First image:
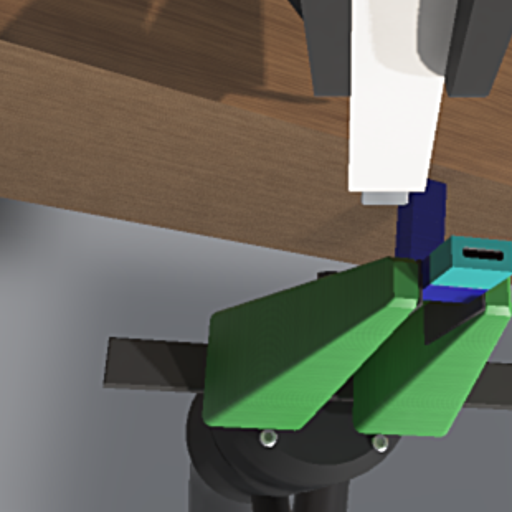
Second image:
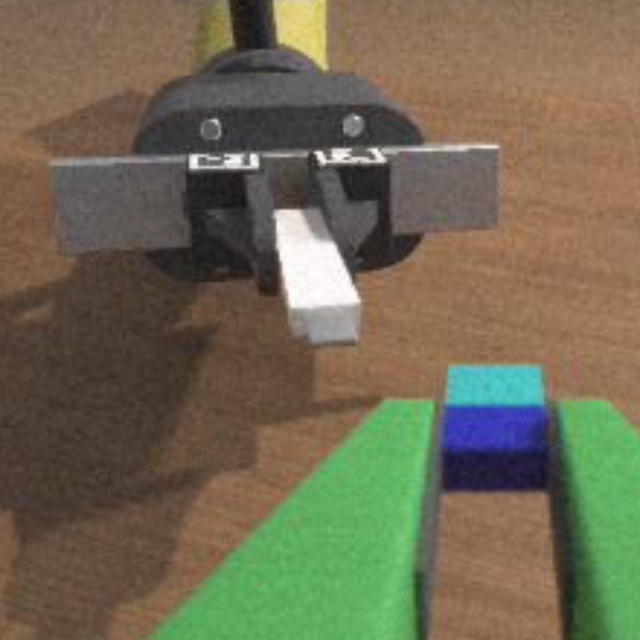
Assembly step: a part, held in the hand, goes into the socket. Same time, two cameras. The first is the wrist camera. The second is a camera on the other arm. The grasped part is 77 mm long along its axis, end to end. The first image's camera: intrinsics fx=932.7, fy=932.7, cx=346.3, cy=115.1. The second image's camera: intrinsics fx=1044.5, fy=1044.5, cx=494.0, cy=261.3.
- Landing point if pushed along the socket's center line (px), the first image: [354, 235]
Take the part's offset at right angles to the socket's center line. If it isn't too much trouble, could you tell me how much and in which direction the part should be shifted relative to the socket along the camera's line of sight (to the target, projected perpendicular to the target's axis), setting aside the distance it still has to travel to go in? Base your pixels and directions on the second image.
6.2 mm toward the camera
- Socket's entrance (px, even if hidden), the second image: [494, 385]
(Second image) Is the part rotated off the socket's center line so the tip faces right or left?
Right
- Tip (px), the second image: [334, 343]
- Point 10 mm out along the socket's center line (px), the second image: [494, 357]
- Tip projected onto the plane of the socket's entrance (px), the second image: [314, 393]
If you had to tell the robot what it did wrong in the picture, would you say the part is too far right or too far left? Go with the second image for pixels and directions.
I'd say it's too far left.
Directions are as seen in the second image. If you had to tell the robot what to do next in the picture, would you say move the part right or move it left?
I'd say move it right.
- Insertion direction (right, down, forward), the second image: [0.00, 0.30, -0.95]
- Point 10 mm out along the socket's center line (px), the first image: [504, 237]
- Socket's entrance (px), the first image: [483, 253]
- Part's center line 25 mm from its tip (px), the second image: [318, 292]
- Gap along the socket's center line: 0.0185 m
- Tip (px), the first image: [384, 201]
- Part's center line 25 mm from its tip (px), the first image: [389, 138]
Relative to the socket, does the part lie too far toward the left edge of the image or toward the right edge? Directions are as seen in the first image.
It lies too far toward the left edge.
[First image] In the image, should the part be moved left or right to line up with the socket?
Right
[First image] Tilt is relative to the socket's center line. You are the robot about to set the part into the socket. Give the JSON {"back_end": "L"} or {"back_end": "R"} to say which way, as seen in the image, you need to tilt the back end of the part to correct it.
{"back_end": "R"}
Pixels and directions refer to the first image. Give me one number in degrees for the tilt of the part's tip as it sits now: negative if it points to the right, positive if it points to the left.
-14.7°
